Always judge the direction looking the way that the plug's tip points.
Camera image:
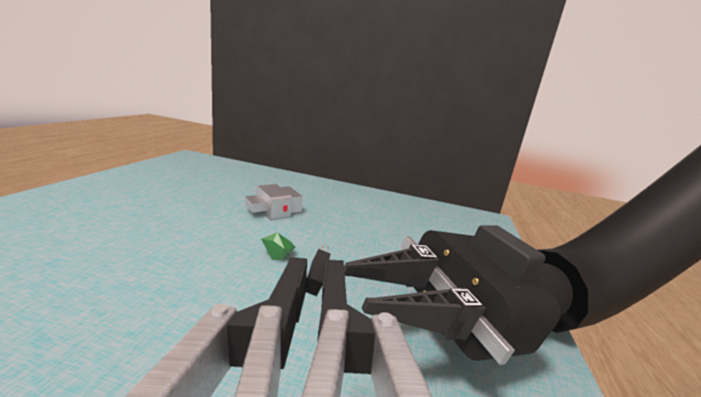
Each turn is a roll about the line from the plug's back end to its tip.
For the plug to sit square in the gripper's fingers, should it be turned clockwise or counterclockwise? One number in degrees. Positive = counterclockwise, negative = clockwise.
21

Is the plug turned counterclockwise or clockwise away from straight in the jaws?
clockwise
